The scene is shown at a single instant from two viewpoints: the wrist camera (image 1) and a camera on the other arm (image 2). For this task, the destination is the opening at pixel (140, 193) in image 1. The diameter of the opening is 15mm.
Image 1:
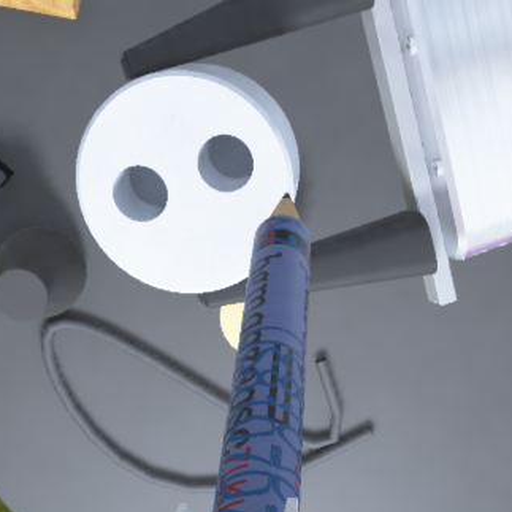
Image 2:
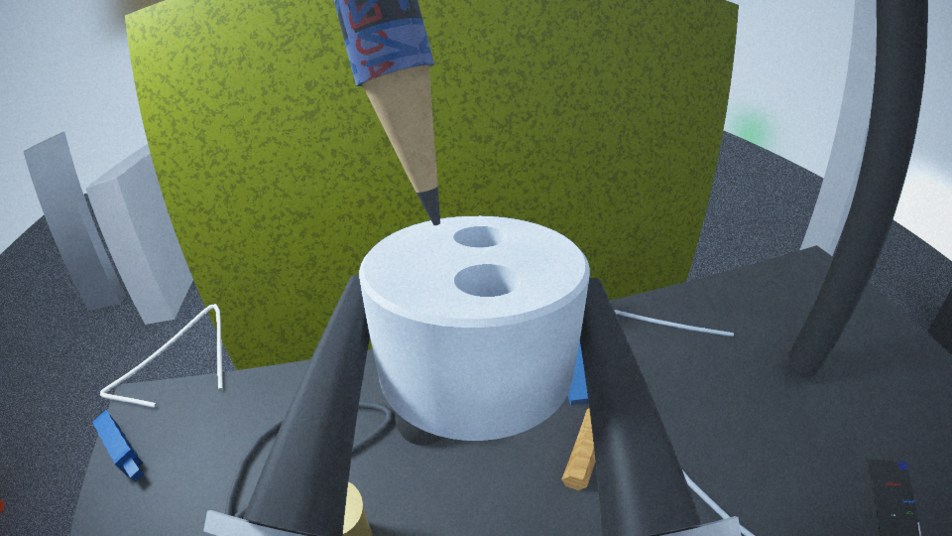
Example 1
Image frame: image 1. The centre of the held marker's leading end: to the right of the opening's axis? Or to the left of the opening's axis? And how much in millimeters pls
right, 40 mm
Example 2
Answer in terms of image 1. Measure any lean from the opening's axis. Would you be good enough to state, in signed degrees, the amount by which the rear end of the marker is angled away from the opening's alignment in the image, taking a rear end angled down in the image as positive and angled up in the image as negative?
+13°
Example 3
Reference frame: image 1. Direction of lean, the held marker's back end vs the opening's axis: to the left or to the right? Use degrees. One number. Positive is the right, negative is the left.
1
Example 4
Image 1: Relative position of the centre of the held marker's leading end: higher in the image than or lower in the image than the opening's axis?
higher
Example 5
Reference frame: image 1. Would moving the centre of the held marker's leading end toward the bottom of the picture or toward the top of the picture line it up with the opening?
down
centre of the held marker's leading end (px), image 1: [286, 194]
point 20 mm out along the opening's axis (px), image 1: [124, 208]
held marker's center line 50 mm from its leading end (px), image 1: [277, 294]
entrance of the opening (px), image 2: [480, 236]
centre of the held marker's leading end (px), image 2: [437, 224]
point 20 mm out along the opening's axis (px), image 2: [479, 165]
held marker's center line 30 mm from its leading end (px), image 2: [389, 50]
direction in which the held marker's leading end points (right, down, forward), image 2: [0.23, 0.88, 0.41]
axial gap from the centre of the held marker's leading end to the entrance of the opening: 19 mm
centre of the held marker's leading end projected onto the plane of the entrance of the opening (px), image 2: [442, 318]
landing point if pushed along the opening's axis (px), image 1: [291, 181]
